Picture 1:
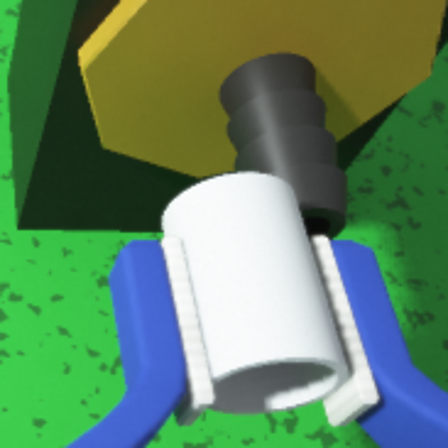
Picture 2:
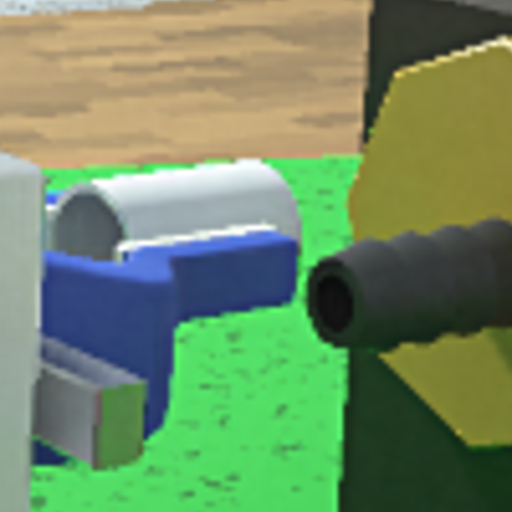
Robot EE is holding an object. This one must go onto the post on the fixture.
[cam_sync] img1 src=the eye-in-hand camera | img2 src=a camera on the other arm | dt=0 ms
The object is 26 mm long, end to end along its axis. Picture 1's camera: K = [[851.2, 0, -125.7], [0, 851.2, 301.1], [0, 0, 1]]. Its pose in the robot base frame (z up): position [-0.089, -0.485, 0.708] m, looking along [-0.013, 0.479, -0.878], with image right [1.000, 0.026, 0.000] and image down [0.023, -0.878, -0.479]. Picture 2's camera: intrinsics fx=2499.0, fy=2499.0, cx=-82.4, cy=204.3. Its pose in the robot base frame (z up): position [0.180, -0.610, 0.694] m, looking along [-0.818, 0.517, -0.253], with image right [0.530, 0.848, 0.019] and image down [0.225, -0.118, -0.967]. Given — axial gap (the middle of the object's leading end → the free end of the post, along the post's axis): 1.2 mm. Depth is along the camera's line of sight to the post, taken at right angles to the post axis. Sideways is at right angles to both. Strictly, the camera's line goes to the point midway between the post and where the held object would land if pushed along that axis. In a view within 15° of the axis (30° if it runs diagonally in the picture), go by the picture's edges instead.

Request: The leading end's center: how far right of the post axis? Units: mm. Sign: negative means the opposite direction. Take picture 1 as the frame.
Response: -8.7

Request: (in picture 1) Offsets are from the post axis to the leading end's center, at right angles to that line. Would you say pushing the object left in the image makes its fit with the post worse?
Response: Yes

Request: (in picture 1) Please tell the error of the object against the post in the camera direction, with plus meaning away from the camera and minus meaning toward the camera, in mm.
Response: -11.5 mm

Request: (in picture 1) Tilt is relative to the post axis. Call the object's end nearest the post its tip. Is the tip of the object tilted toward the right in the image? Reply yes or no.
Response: no

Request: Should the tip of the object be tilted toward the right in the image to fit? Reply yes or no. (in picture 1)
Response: yes

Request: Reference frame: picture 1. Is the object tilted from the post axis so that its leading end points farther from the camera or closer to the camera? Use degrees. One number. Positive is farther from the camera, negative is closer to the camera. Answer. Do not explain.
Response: 0

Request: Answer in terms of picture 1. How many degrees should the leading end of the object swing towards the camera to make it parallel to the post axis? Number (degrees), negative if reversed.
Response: 0

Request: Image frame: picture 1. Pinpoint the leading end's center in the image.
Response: (226, 210)

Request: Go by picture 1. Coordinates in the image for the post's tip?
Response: (303, 230)

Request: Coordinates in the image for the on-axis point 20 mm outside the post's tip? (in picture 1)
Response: (337, 361)

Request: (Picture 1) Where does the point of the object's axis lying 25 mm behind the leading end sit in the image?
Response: (270, 383)

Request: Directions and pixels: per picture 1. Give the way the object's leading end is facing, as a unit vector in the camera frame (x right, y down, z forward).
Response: [0.00, -0.87, 0.50]

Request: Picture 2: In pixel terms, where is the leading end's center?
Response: (258, 228)

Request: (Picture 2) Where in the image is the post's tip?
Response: (334, 303)

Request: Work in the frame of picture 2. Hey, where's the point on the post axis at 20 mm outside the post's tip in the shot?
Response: (200, 327)

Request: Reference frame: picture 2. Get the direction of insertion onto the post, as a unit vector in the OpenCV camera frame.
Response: [0.85, -0.12, 0.52]

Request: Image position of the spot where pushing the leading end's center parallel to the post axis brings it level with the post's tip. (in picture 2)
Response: (265, 227)

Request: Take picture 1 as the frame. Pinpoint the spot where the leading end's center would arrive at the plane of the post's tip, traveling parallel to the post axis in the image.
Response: (224, 202)
